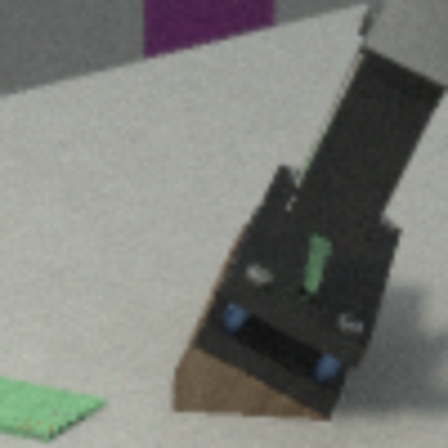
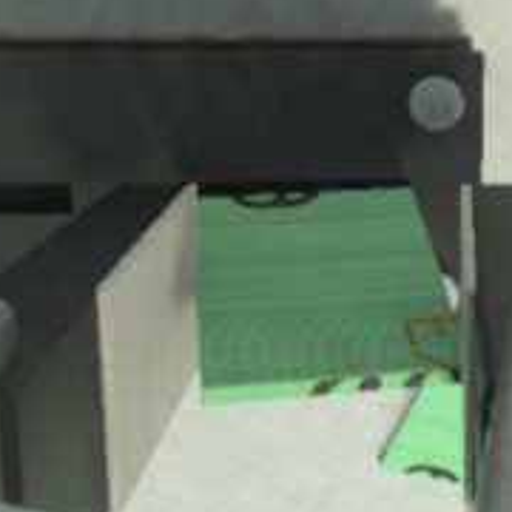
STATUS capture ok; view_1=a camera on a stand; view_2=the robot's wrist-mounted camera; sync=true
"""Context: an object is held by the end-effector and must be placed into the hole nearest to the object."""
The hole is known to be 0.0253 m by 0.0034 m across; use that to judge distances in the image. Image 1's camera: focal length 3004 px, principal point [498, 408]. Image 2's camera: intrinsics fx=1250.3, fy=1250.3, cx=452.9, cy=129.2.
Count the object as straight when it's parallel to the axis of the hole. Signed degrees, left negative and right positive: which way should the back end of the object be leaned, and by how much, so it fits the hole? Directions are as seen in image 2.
-6.7°

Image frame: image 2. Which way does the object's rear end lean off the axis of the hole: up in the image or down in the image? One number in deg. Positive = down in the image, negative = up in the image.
19.4

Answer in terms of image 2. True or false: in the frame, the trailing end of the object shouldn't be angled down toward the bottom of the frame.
True
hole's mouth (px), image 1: [312, 281]
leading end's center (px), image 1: [316, 276]
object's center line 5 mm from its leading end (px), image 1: [319, 255]
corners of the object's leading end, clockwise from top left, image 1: [319, 252], [328, 254], [312, 300], [303, 298]
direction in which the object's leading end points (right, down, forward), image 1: [-0.16, 0.87, 0.47]
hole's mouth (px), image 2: [293, 197]
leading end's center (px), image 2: [302, 200]
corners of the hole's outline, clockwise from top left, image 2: [178, 183], [406, 181], [406, 211], [178, 213]
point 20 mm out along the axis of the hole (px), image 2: [286, 239]
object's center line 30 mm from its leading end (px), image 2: [336, 372]
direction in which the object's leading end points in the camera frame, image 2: [-0.20, -0.46, 0.86]
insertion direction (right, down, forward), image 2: [-0.09, -0.15, 0.98]
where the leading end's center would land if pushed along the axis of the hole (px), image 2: [303, 197]
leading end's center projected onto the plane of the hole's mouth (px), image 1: [312, 283]
